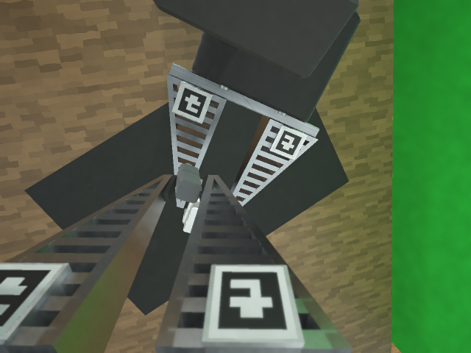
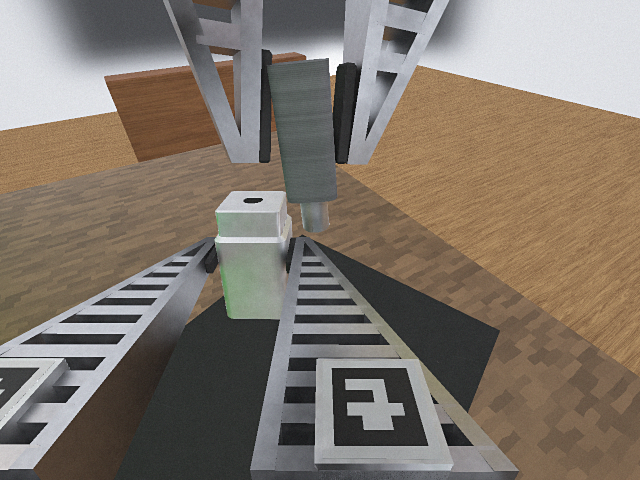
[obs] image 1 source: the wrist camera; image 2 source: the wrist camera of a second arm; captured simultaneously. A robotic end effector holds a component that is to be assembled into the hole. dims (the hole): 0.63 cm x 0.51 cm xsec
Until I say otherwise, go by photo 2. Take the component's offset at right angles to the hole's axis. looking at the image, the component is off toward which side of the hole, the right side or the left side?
the right side
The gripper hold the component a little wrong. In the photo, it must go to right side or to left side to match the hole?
Left side
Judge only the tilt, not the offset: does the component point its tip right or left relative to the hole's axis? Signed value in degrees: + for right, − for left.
5
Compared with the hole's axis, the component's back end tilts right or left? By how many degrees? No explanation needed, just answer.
Left, 5°
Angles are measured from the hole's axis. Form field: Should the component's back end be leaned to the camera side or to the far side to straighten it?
The back end should be leaned 4° to the far side.
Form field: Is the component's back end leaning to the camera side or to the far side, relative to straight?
The back end leans 4° to the camera side.
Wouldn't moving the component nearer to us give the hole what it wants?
No
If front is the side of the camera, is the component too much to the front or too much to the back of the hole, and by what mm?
Too much to the front, 38.7 mm.
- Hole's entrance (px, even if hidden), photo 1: [202, 223]
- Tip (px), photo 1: [187, 168]
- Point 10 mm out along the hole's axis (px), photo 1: [201, 234]
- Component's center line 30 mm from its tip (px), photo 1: [188, 192]
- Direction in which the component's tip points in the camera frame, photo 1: [-0.20, -0.37, 0.91]
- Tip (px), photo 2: [316, 226]
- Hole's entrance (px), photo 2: [253, 200]
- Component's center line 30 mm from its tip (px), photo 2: [298, 61]
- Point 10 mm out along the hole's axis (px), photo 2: [249, 169]
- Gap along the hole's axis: 0.0070 m
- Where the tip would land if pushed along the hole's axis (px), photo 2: [316, 255]
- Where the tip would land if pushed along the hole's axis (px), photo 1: [188, 163]
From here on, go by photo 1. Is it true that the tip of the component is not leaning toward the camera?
Yes
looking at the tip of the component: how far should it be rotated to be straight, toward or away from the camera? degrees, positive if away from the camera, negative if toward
-4°
